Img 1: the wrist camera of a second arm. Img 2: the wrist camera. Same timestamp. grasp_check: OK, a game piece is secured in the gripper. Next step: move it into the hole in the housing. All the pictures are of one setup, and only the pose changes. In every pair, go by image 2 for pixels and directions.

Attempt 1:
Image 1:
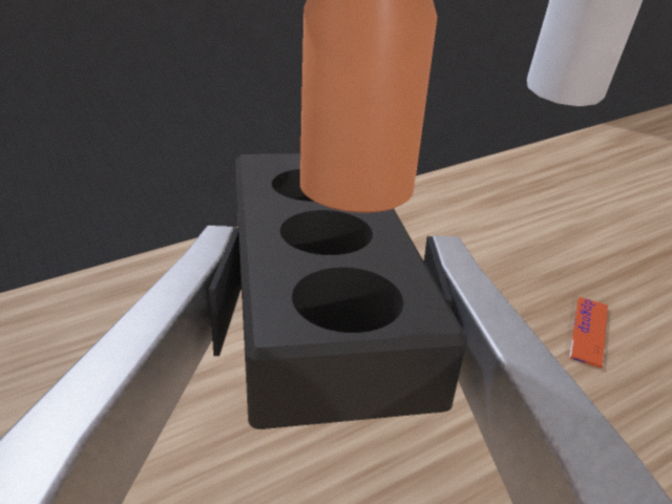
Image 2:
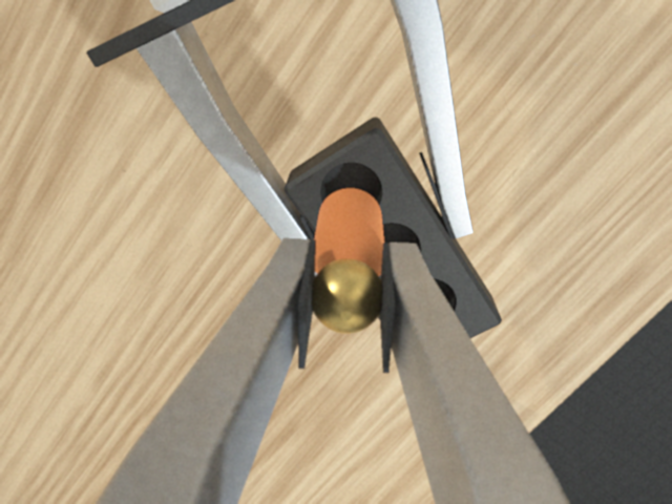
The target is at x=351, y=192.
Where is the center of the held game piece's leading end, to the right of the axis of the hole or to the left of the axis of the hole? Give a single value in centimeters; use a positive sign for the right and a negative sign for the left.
-0.01
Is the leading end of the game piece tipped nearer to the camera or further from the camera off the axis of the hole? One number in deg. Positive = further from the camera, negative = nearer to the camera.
0

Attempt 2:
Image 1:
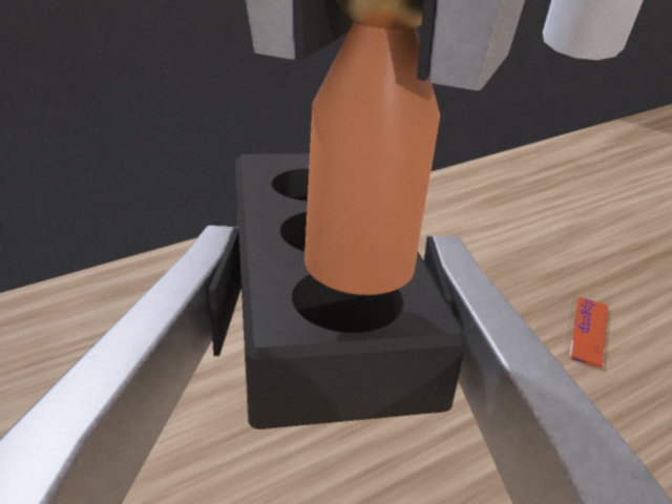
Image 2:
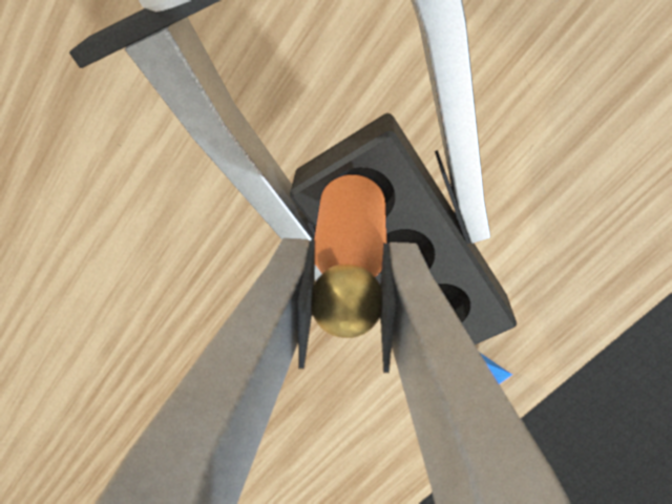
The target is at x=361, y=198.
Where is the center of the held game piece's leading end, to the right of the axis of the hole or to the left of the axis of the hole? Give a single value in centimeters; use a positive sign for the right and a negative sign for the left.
-0.32
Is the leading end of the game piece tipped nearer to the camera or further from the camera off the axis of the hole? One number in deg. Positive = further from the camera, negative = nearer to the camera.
-1

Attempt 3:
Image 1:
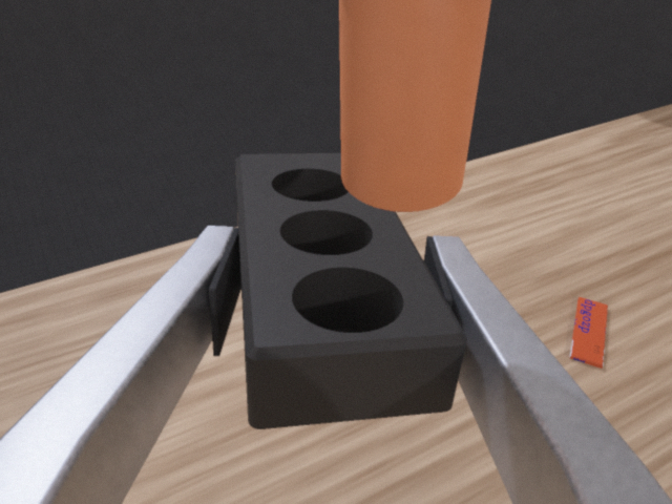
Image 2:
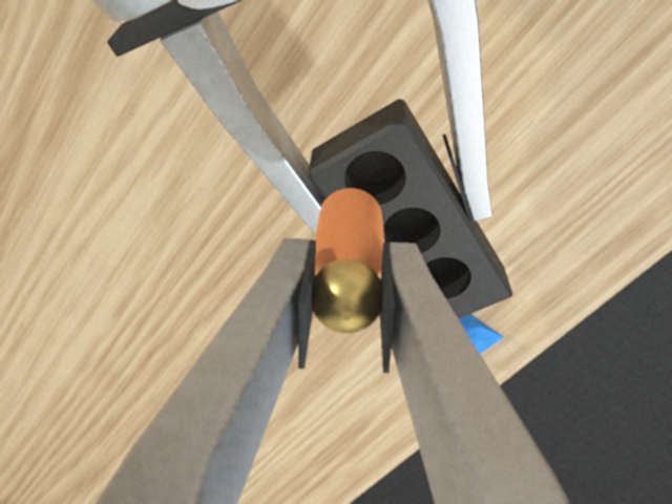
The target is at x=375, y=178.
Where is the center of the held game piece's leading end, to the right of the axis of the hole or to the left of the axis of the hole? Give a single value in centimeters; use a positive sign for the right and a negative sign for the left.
-0.90
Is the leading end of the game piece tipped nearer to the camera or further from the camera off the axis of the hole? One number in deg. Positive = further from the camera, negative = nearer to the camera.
+11

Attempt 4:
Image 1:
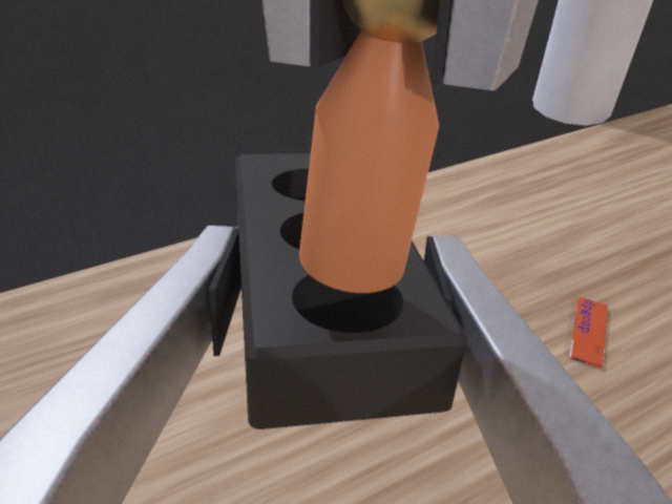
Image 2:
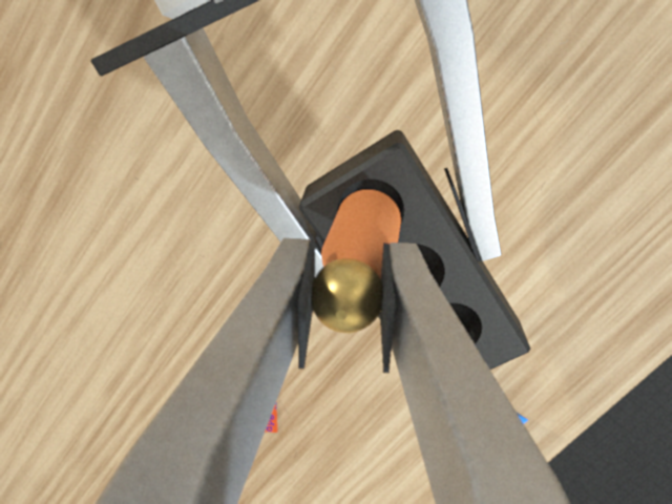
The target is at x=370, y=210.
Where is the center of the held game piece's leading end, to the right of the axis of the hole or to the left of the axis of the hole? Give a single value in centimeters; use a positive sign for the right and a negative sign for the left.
-0.05
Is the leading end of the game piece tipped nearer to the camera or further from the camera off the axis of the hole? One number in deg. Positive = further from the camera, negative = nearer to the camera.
0

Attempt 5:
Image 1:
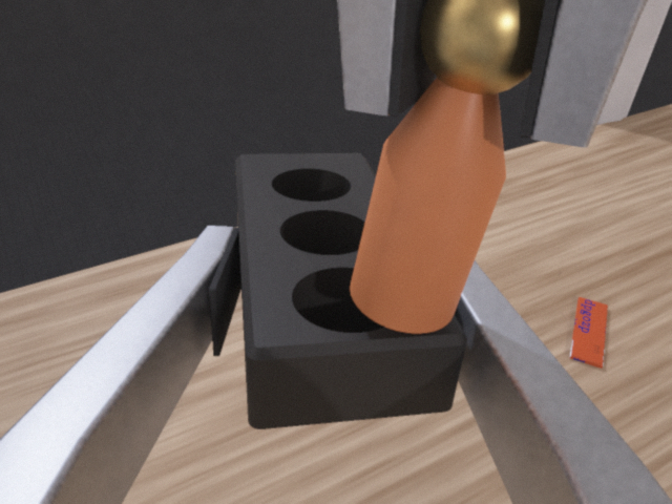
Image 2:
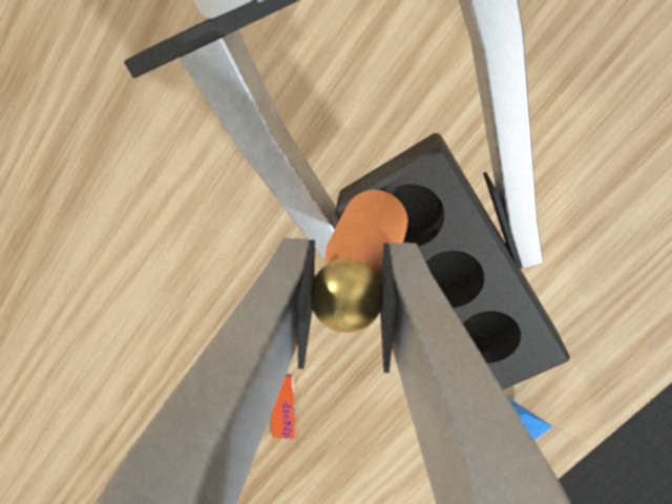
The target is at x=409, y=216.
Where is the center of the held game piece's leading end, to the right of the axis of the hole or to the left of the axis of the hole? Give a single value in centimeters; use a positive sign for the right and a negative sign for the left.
-1.17
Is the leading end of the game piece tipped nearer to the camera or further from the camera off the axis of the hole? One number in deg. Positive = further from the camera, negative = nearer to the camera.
+1

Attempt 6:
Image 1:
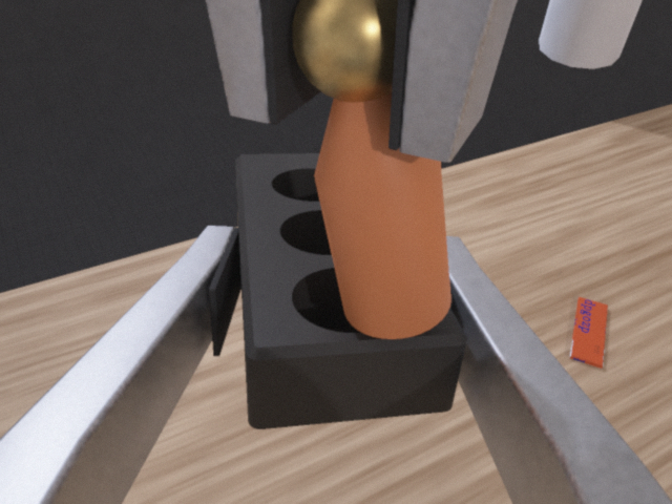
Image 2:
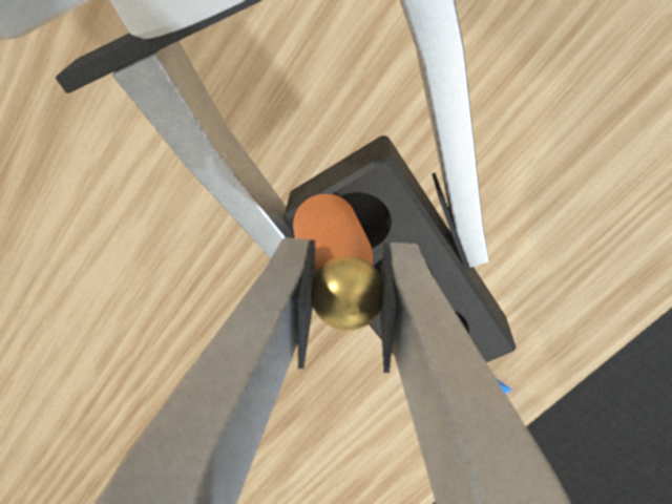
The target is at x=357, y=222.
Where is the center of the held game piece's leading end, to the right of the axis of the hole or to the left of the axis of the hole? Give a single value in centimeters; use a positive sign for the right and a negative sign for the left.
-1.13
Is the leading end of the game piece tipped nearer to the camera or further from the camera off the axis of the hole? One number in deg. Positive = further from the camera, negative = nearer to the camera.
+10
